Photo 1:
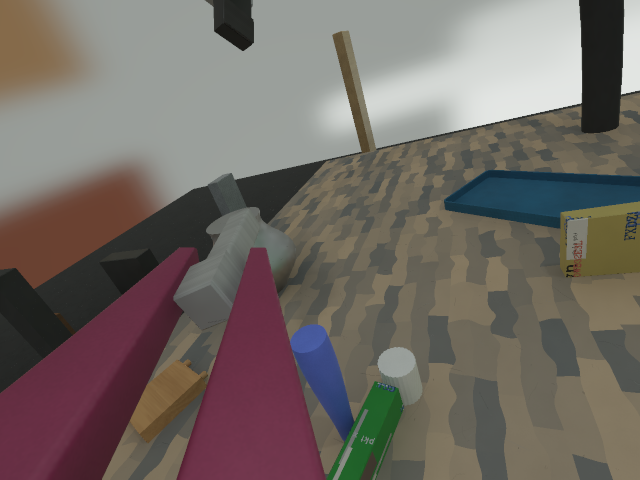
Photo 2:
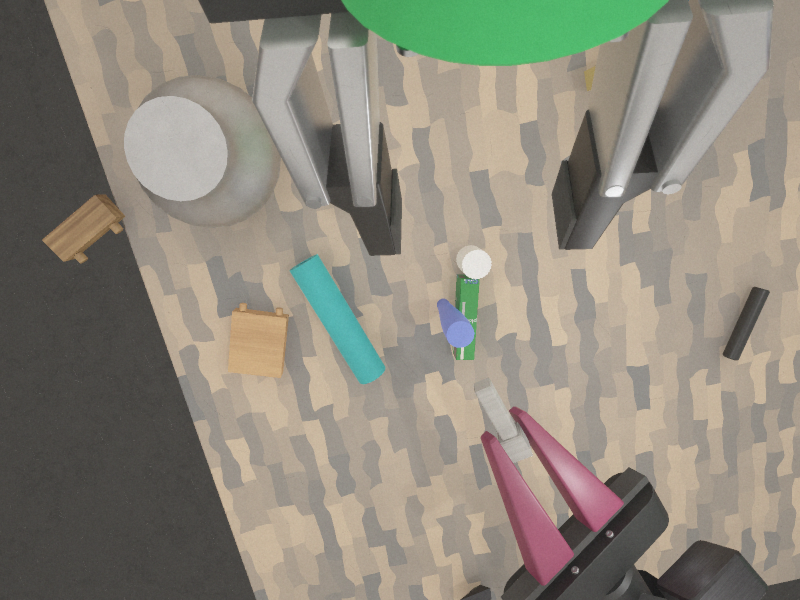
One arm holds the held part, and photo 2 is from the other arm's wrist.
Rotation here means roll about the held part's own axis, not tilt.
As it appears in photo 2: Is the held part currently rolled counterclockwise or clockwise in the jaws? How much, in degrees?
28 degrees clockwise
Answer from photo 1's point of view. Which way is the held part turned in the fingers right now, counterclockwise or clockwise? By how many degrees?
28 degrees counterclockwise
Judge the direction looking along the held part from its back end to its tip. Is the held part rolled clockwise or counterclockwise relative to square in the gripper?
Counterclockwise
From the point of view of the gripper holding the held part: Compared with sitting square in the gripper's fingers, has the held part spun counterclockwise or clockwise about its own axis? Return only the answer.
Counterclockwise
